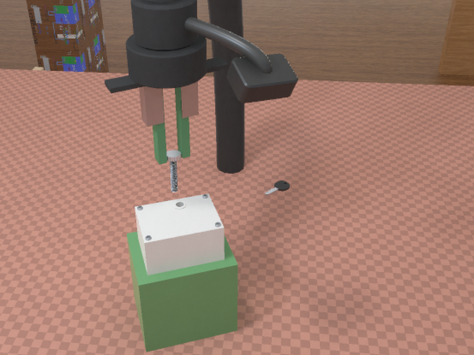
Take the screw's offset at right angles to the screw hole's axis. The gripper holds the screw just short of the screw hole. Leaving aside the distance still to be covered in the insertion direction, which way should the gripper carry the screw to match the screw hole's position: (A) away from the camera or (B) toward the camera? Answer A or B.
B
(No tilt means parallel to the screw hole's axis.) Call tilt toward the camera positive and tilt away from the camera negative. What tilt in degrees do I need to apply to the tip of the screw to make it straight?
-7.3°
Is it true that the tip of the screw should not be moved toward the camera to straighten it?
Yes
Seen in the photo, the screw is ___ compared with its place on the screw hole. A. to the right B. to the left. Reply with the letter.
B
